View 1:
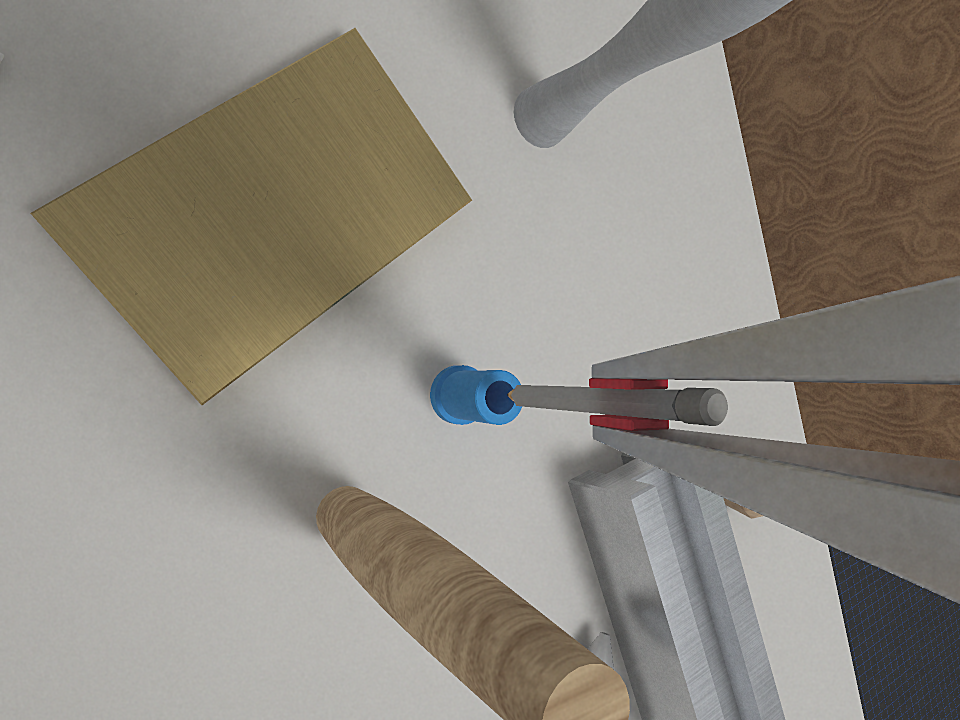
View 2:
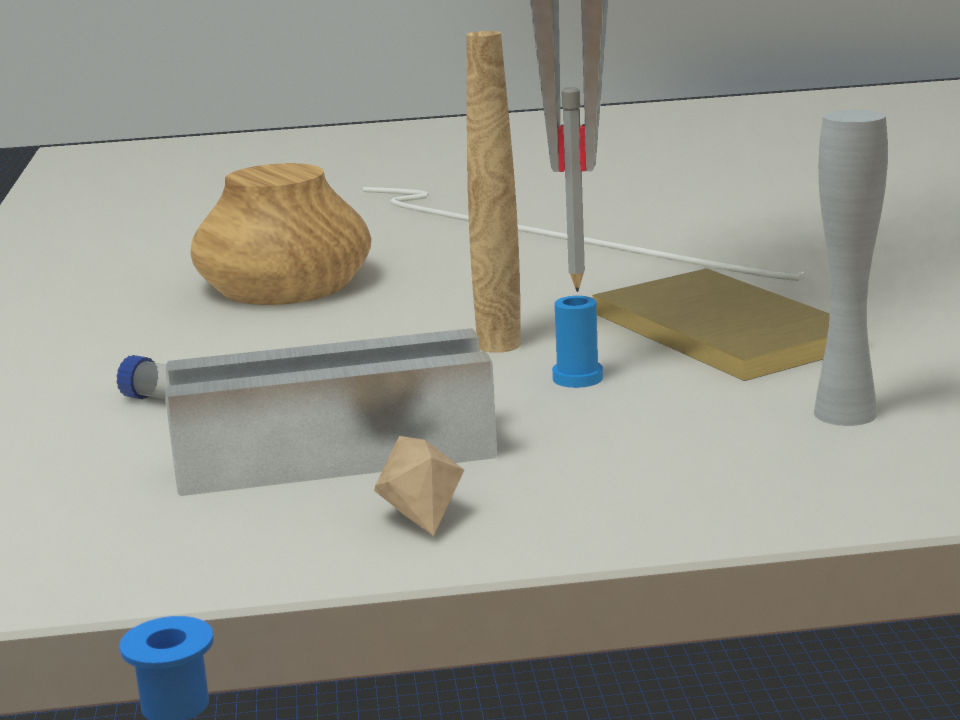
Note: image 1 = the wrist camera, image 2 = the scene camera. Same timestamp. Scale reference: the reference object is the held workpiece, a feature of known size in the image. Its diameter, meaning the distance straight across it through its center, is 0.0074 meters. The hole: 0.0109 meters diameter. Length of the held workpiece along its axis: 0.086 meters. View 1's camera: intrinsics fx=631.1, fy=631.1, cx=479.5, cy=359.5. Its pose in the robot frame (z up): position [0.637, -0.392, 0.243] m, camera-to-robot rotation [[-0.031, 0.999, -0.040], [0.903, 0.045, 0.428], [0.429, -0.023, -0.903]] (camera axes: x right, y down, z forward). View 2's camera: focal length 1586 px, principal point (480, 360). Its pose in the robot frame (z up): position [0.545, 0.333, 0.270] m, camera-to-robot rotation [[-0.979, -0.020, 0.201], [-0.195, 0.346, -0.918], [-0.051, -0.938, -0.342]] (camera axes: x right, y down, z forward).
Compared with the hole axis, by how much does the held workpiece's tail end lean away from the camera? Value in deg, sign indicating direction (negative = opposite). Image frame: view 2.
0

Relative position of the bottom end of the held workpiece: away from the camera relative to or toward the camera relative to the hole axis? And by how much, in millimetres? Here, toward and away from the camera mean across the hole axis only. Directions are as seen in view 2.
Toward, 0.5 mm
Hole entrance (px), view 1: (500, 397)
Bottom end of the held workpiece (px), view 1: (508, 394)
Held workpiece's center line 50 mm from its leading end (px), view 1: (604, 400)
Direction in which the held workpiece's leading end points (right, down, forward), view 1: [-0.43, 0.02, 0.90]
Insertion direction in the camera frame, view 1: [-0.43, 0.02, 0.90]
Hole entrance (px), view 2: (575, 301)
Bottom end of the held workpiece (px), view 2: (577, 291)
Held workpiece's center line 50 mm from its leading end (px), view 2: (573, 175)
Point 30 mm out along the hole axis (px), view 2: (573, 233)
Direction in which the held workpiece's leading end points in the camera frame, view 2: [0.05, 0.94, 0.34]
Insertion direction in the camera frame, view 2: [0.05, 0.94, 0.34]
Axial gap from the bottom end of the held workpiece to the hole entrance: 4.5 mm
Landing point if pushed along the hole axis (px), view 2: (577, 301)
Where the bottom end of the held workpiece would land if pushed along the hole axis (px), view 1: (501, 394)

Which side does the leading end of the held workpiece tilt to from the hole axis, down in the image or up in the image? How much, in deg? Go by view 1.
0°
